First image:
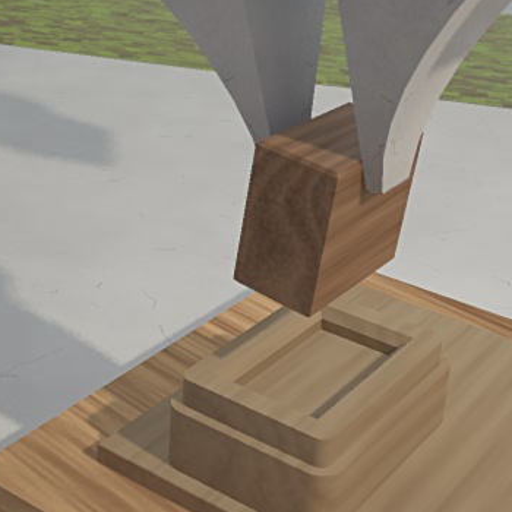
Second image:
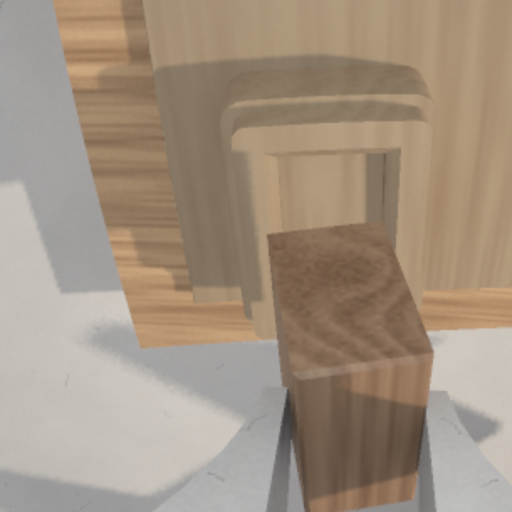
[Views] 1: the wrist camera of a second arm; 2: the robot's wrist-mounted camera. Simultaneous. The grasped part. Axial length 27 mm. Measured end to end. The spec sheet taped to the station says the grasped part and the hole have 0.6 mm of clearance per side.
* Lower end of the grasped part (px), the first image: (315, 271)
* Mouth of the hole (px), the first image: (318, 355)
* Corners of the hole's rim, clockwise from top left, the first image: (231, 373), (322, 309), (399, 338), (313, 409)
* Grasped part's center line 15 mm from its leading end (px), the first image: (331, 196)
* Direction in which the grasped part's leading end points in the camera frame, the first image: [-0.14, 0.90, 0.40]
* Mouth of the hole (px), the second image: (333, 240)
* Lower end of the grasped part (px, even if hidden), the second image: (326, 305)
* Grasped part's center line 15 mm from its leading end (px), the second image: (345, 379)
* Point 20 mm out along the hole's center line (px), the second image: (342, 323)
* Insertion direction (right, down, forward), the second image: [-0.08, -0.76, 0.64]
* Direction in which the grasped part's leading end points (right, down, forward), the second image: [-0.19, -0.75, 0.64]
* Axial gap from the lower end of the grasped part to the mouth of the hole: 16.2 mm
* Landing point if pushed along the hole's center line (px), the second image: (321, 240)
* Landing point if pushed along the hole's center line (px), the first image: (308, 351)

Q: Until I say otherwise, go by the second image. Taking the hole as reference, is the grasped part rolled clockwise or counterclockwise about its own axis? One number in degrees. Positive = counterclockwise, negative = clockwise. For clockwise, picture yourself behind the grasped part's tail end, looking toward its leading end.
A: 0

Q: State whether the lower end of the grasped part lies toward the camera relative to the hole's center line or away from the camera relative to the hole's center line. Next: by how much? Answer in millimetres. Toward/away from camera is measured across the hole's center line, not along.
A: Toward, 0.2 mm

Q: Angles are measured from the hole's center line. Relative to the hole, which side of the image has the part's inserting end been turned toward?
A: Left

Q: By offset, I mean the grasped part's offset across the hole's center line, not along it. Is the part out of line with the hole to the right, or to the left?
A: left

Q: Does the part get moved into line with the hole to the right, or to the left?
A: right

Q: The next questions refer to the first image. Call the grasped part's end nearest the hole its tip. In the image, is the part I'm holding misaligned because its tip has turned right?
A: No

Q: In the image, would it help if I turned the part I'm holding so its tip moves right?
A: Yes
